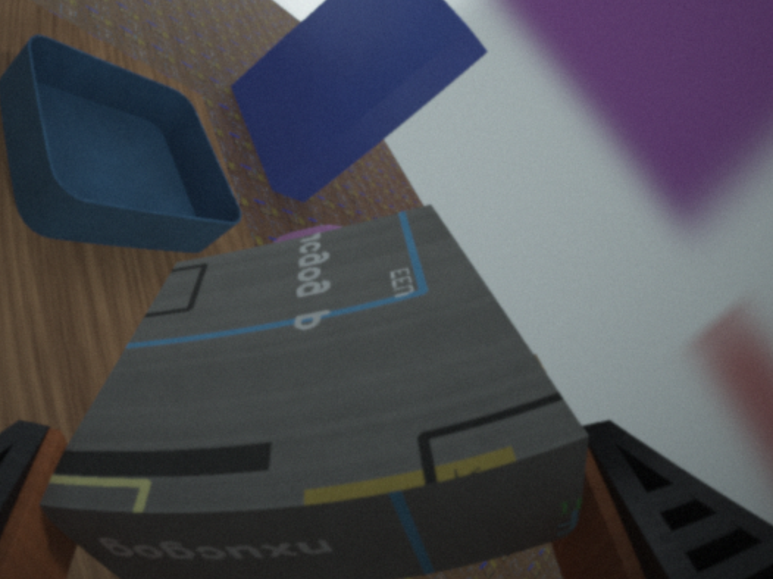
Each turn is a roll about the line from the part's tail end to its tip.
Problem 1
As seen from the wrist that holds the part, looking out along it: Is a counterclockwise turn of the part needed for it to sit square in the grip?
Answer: No

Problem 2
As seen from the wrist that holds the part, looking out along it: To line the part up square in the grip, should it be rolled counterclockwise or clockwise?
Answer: Clockwise
